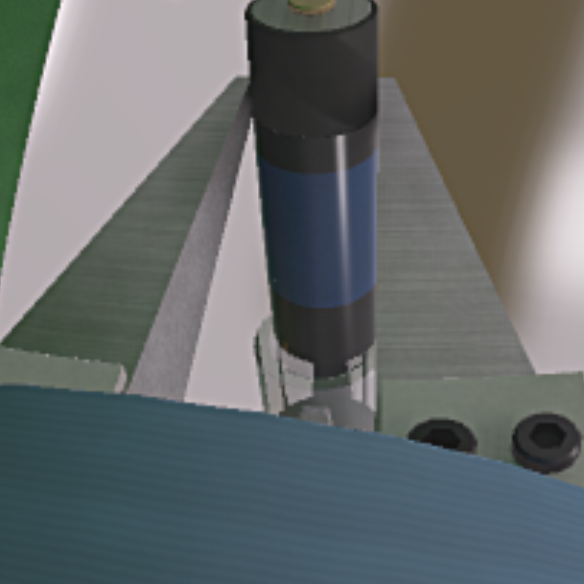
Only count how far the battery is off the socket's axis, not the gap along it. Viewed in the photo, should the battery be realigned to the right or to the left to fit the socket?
Left
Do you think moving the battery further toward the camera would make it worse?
Yes
